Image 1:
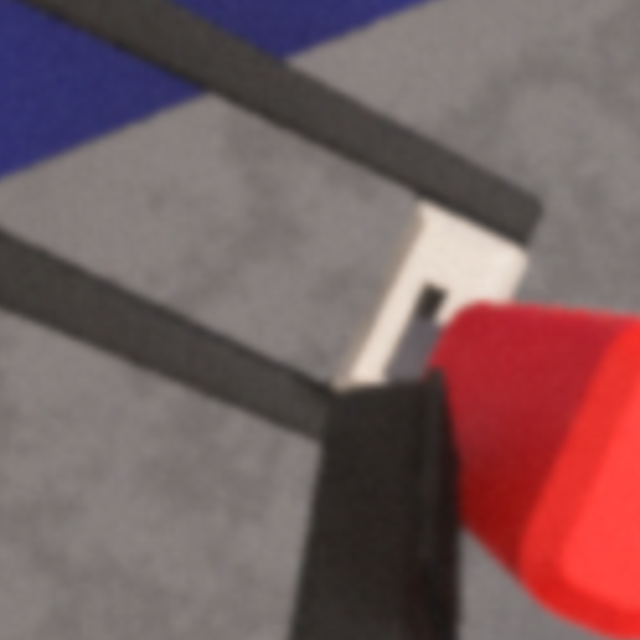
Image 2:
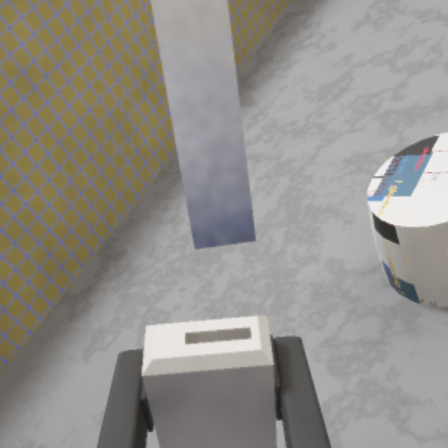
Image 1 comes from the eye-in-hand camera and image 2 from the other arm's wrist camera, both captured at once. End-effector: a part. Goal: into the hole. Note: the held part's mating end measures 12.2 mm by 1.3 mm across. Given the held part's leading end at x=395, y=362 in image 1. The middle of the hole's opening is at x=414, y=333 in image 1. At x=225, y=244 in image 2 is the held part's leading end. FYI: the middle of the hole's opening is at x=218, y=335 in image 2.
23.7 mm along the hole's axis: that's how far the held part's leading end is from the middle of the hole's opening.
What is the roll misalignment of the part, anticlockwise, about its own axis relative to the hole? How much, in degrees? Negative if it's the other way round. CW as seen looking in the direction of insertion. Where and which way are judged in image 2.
1

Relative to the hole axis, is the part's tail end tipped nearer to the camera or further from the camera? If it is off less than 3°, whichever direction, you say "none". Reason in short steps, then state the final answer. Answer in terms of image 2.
If it were straight, the part would be seen about 53° from end-on
It's seen about 64° from end-on
Its tail end leans 64 - 53 = 11° further from the camera, so its tip points nearer to the camera
Answer: Further

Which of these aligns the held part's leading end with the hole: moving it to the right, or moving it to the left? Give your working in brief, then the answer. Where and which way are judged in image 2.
Tip at x=225, y=244, hole at x=218, y=335
Gap along the axis ≈ 23.7 mm
Pushed straight in, it lands at x=233, y=330
Its miss has a component of 16.1 px to the right
Scale that way ≈ 4.55 px/mm
Offset = 16.1 / 4.55 = 3.5 mm
Answer: Left

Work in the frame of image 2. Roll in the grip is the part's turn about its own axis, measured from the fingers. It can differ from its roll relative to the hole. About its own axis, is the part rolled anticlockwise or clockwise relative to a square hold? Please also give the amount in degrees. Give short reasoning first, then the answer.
Across its tip, its midline runs from x=194, y=248 to x=256, y=240
Square in the fingers, that would run from x=198, y=255 to x=250, y=234
So it's rolled about 30° clockwise
Answer: 30° clockwise

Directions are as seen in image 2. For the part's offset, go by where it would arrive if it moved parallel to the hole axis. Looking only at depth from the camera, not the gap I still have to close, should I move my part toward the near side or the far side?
Toward the near side.
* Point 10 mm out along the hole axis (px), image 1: x=408, y=333
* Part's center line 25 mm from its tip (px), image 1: x=415, y=371
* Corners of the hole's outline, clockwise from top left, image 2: x=185, y=332, x=250, y=326, x=251, y=338, x=185, y=344
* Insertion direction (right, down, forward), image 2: [0.06, 0.78, 0.63]
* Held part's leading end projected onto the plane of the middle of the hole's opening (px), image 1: x=411, y=360
